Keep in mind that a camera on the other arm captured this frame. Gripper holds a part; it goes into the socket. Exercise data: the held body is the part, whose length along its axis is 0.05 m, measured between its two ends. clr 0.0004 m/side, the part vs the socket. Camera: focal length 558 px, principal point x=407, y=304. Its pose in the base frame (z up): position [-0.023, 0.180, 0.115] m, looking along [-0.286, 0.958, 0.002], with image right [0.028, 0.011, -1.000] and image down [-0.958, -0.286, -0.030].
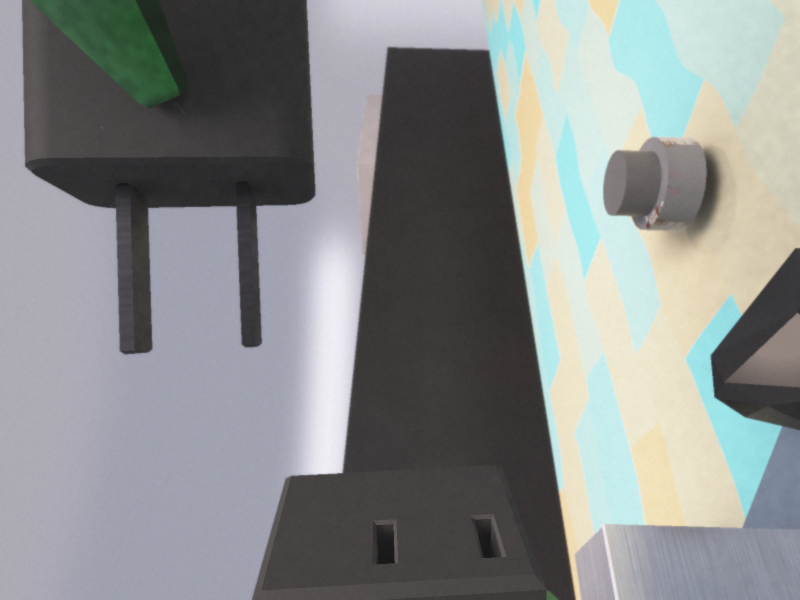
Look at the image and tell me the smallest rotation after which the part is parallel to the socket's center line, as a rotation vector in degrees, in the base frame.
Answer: [1, 2, -19]

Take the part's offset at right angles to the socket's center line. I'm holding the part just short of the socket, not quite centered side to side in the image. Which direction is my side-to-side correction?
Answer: Rightward.

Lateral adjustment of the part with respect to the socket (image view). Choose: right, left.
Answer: Right

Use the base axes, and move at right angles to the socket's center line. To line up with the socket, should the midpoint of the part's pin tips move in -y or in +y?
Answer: -y

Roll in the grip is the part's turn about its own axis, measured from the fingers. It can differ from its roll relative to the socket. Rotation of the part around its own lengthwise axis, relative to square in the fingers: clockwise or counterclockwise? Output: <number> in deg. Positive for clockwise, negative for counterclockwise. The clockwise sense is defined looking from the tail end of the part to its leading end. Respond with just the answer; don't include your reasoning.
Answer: -7

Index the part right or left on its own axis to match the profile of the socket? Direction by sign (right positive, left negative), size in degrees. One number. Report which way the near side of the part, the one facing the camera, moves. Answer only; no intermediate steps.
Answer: -6

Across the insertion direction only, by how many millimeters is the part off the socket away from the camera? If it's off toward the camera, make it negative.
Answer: +7 mm

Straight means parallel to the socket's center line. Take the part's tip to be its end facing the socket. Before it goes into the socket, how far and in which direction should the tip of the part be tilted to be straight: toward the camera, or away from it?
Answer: 19° away from the camera

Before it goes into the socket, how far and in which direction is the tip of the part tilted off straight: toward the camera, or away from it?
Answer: 19° toward the camera

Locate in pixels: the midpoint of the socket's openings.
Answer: x=436, y=537

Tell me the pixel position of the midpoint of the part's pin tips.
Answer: x=195, y=350

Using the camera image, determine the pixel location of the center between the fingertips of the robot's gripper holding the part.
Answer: x=209, y=80

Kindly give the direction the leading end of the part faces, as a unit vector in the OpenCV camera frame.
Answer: [0.05, 1.00, -0.05]

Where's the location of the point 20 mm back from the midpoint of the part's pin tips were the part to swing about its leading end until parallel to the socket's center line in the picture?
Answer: x=169, y=171

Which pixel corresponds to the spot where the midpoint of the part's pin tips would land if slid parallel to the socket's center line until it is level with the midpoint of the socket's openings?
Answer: x=222, y=531
